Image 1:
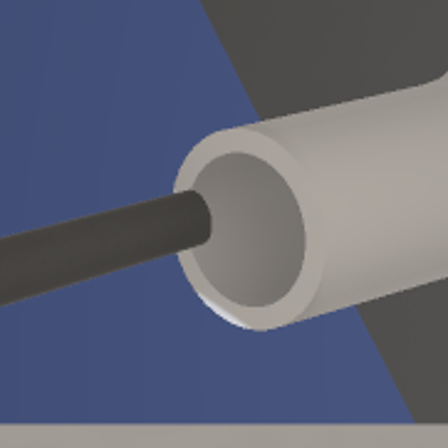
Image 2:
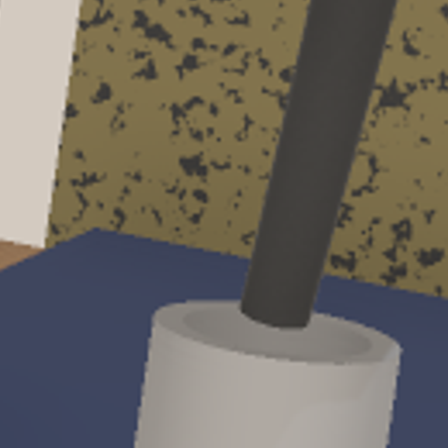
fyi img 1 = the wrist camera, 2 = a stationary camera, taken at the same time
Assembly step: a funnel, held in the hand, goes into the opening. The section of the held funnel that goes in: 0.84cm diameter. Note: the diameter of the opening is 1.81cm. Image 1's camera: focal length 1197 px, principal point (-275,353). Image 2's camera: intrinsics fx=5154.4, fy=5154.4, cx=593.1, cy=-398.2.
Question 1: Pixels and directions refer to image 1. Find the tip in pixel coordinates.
(194,217)

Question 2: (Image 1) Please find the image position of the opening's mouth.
(242,230)

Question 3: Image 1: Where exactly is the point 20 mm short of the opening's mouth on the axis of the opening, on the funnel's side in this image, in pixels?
(99,268)

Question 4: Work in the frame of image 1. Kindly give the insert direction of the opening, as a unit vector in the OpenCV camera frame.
[0.92, -0.24, 0.31]

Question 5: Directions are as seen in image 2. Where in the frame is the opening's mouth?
(277,332)

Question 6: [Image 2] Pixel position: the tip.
(274,315)

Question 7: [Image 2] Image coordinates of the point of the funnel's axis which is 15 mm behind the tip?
(312,165)

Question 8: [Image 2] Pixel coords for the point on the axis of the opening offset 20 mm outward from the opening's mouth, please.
(309,124)

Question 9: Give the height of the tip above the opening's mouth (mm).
2.6

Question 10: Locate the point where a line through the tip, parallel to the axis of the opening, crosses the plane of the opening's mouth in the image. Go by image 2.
(270,342)

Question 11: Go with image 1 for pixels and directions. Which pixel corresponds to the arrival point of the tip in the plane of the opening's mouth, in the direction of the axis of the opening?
(212,213)

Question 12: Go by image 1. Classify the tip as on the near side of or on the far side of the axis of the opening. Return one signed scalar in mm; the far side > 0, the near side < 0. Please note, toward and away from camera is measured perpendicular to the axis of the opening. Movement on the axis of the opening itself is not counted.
4.0

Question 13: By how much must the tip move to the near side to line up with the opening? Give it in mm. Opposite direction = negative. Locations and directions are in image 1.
4.0

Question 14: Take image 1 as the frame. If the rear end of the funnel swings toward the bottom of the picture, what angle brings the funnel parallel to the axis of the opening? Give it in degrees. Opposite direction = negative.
-1

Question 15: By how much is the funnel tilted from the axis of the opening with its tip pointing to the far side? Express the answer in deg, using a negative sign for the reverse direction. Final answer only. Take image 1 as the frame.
-9

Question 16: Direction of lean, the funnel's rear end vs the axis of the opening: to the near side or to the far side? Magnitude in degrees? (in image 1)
9 degrees to the far side
